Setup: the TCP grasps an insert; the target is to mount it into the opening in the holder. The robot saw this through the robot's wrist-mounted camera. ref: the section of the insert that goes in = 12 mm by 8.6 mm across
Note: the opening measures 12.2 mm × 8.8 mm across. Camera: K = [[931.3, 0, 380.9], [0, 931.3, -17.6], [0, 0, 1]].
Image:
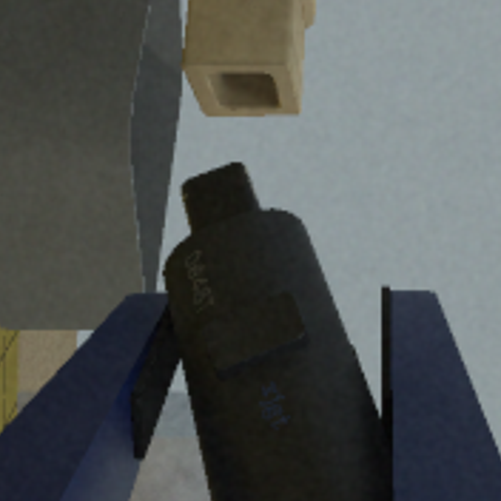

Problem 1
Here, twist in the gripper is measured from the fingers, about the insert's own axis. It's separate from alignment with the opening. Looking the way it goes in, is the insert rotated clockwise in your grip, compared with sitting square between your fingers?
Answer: No

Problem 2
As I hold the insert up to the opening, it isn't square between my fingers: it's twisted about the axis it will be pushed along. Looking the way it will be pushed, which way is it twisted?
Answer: Counterclockwise

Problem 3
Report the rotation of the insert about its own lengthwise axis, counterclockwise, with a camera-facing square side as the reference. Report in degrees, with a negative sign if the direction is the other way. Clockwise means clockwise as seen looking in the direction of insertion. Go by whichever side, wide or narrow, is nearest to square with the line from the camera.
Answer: 3

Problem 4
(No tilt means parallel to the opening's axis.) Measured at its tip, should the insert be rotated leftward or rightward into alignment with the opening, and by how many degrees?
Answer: Rightward, 16°

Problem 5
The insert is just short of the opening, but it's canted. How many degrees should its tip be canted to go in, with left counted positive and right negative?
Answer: -16°

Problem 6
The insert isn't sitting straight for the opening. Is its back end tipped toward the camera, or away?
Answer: Toward

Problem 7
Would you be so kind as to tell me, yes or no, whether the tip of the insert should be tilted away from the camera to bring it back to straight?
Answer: No

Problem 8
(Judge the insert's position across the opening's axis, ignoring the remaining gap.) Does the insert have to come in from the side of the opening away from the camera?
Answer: No

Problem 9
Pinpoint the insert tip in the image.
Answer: [221, 199]

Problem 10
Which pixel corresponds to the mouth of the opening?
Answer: [244, 92]

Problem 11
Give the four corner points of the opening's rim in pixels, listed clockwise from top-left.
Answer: [205, 74], [270, 73], [280, 109], [220, 109]

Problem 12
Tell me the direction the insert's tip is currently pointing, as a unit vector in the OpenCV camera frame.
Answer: [-0.35, -0.54, 0.76]

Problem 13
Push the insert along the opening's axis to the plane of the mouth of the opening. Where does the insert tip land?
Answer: [231, 77]
